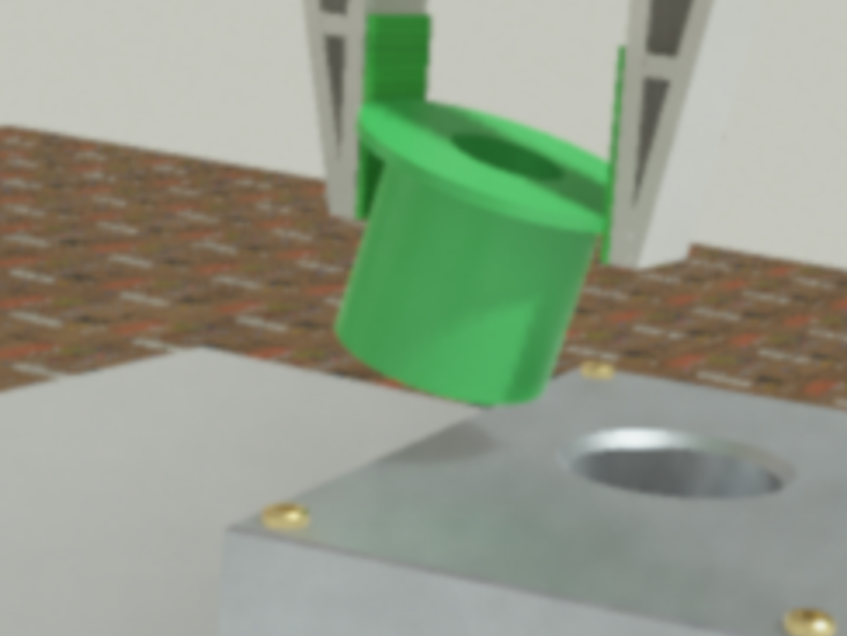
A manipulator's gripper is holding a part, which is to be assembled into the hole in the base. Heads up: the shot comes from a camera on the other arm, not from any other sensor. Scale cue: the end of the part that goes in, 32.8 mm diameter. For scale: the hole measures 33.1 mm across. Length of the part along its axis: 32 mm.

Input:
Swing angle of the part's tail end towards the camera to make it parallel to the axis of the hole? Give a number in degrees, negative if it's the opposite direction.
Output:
-8
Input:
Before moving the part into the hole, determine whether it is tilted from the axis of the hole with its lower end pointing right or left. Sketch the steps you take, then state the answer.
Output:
Lower end at (442, 353)
30 mm back along its center line: (502, 171)
If it were straight, that would be at (457, 156)
The difference has a component of 47.8 px right
At about 6.88 px/mm, that's 47.8 / 6.88 = 6.9 mm
Its tail end leans asin(6.9 / 30) = 13° that way, so its lower end points left
So: Left
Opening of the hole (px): (677, 463)
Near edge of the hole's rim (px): (681, 494)
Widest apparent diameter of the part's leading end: 220 px
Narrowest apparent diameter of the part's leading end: 78 px
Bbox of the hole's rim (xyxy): [569, 434, 783, 495]
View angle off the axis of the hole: 74°
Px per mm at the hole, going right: 6.5
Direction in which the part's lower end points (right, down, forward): [-0.34, 0.90, 0.26]
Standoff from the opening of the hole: 14.3 mm
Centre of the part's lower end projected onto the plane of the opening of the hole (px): (435, 445)
